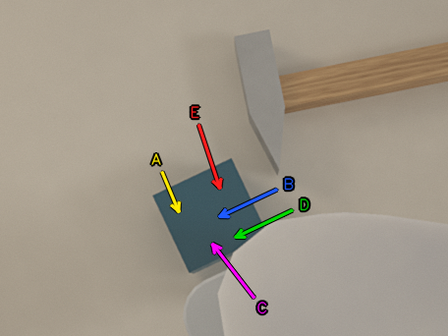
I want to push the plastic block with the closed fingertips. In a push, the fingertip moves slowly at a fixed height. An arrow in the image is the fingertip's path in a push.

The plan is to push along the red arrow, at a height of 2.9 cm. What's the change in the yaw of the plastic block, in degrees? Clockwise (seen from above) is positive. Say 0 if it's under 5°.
8
